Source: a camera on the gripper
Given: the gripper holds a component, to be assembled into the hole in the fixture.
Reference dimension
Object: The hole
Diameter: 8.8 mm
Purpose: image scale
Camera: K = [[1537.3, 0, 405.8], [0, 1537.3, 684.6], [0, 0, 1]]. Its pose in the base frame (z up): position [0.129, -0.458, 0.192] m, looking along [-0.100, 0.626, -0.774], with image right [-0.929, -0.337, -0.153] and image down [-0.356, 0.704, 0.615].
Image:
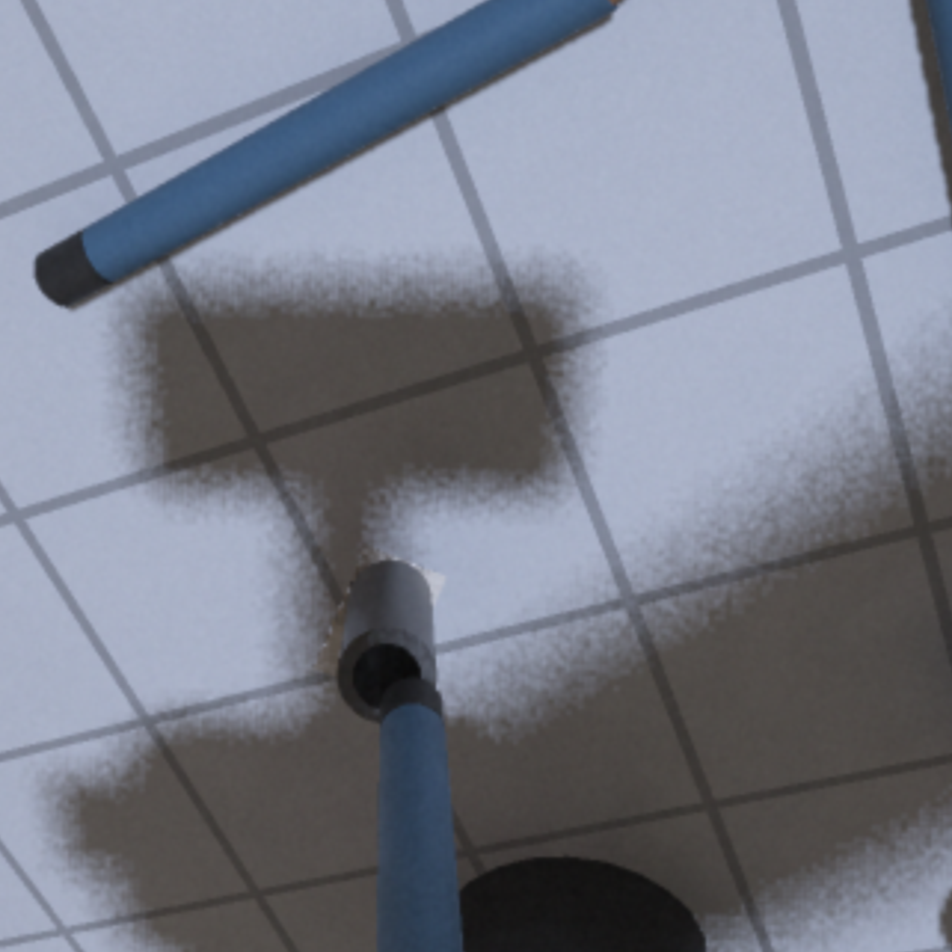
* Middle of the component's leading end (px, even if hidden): (411, 704)
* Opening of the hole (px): (387, 677)
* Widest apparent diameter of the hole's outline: 69 px
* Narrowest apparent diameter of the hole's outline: 66 px
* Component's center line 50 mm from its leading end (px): (418, 907)
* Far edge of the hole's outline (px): (386, 710)
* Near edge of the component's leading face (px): (412, 682)
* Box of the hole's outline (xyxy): [352, 643, 421, 710]
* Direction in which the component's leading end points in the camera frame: [-0.01, -0.38, 0.93]
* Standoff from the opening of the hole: 0.5 mm
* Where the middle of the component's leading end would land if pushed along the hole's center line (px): (411, 703)
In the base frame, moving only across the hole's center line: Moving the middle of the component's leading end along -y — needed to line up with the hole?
Yes
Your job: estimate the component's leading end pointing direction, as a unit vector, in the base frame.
[0.05, 0.31, -0.95]
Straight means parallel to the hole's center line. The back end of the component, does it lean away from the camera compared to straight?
Yes
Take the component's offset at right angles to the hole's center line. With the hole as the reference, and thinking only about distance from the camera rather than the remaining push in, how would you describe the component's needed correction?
Closer to the camera
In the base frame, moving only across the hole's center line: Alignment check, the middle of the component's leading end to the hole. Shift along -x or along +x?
+x
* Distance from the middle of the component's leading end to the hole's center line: 4.6 mm
